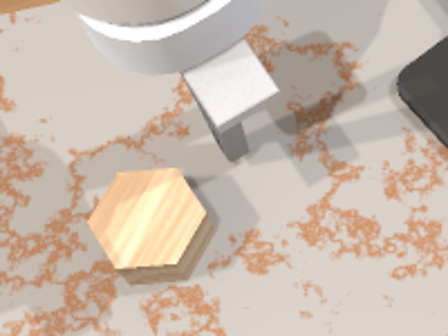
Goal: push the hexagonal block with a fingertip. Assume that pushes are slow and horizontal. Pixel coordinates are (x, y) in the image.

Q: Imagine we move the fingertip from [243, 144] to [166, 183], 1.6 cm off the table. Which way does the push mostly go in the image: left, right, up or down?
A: left

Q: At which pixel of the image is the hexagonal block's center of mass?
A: [153, 226]

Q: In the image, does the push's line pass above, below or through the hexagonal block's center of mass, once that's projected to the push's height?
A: Above it

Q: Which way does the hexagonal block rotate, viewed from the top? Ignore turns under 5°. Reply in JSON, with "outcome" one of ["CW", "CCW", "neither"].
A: {"outcome": "CCW"}
